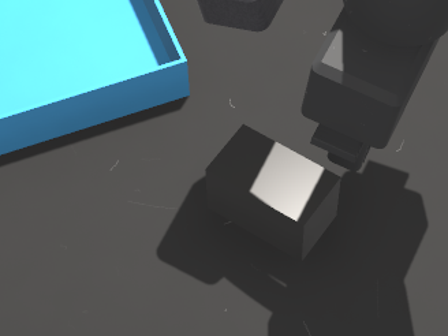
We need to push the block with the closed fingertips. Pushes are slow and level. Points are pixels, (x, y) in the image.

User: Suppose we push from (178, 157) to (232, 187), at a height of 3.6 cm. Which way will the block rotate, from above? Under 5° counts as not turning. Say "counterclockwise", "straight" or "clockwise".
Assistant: counterclockwise
